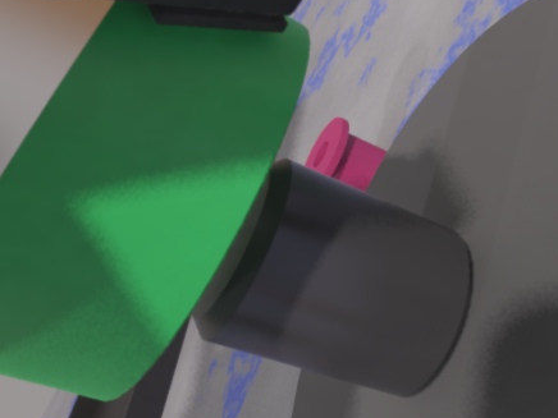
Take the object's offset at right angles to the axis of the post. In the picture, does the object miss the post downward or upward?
It misses upward in the picture.
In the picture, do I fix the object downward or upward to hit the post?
Fix it downward in the picture.
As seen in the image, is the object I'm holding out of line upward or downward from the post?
upward
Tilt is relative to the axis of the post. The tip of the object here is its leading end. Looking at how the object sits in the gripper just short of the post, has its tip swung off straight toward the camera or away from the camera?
Its tip has swung 2° away from the camera.
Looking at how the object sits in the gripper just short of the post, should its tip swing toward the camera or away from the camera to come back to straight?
Its tip should swing 2° toward the camera.
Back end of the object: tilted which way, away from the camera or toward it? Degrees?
Toward the camera, 2°
